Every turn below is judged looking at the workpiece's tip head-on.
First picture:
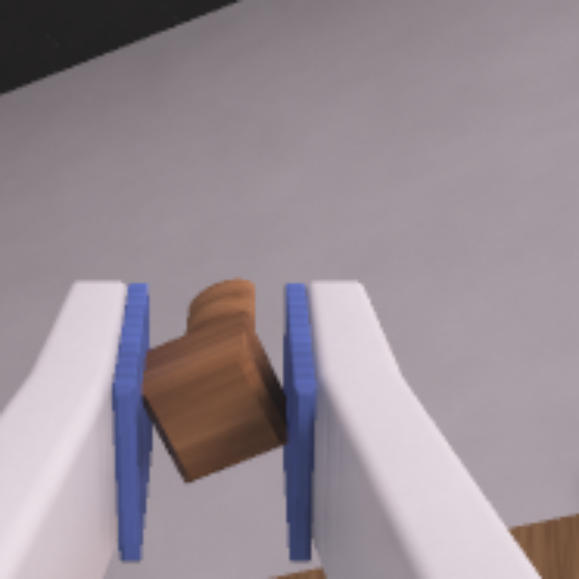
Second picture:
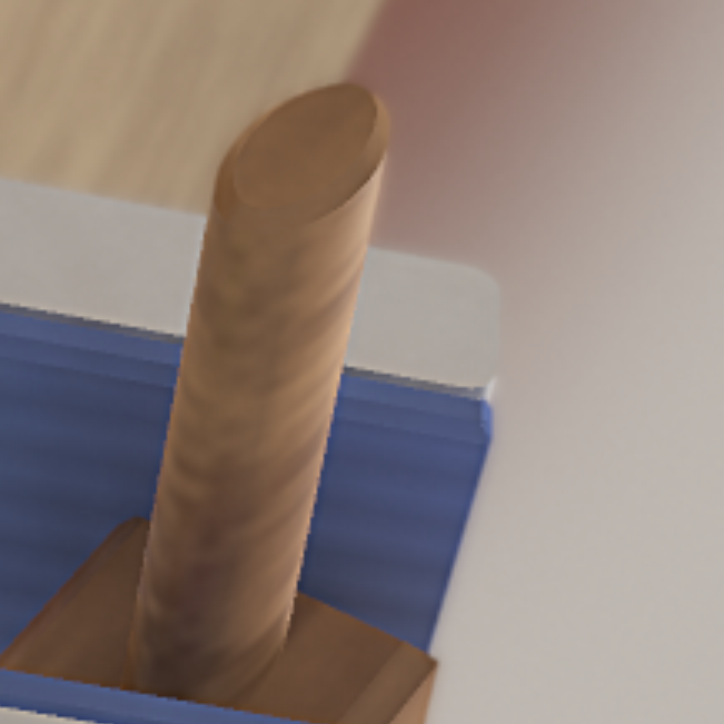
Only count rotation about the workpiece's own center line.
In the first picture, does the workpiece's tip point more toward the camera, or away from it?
Away
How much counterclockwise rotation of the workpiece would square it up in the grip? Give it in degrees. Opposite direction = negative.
25
